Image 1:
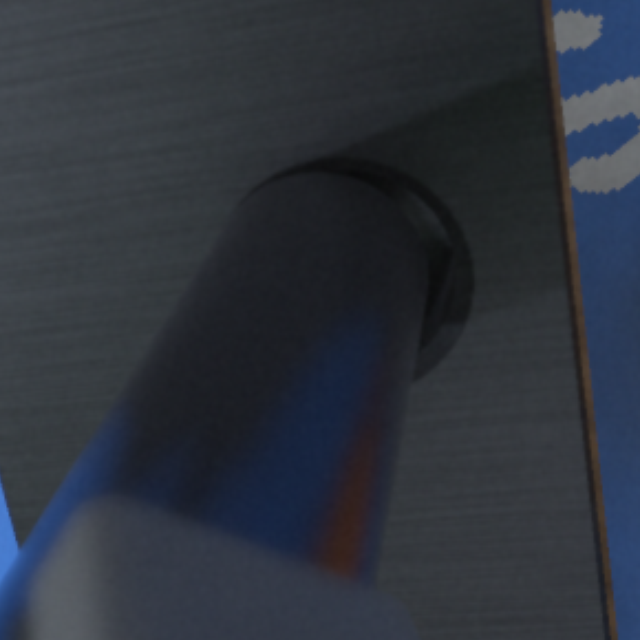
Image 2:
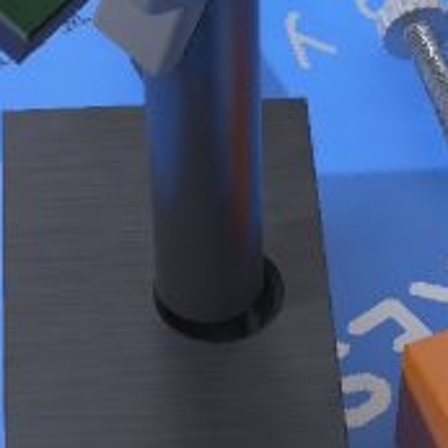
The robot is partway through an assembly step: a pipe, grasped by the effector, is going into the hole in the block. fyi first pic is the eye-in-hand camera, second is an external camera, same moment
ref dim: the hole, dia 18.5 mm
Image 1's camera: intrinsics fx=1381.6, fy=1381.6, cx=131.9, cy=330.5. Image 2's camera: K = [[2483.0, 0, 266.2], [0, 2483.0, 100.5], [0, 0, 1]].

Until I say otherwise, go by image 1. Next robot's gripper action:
Shift the pipe 1.8 mm to the right and 0.6 mm away from the viewer. Then guide it straight in.
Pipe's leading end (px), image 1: (319, 275)
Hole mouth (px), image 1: (341, 282)
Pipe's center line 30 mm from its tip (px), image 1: (255, 440)
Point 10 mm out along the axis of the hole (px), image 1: (329, 328)
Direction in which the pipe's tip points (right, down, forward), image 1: [0.25, -0.38, 0.89]
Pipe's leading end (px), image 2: (209, 279)
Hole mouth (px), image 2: (218, 291)
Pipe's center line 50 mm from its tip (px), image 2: (201, 66)
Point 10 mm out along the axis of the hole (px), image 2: (219, 252)
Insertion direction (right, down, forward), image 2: [-0.02, 0.67, 0.74]
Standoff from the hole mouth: 1.4 mm
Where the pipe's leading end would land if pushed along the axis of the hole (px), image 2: (209, 285)
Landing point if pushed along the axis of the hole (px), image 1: (321, 269)
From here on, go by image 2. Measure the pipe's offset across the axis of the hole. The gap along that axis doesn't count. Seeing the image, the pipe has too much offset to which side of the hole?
The left
